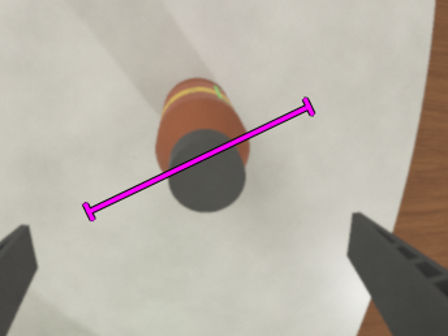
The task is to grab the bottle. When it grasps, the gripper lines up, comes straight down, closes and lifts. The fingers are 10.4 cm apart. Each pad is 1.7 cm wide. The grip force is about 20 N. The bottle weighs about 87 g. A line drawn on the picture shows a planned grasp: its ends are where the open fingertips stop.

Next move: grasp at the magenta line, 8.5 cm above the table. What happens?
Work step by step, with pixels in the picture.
Open fingertips: (89, 211) and (308, 106)
Way in: clear.
The fingers overlap it by 2.3 cm from their tips.
Width at the pads: 3.2 cm
Once gripped, the pads press on it about 25° from head-on.
Weight: about 87 g
Center of mass: (200, 132), 0.1 cm horizontally from the middle of where it's gripped
The pads can hold that.
Answer: It's held firmly, and lifts cleanly.
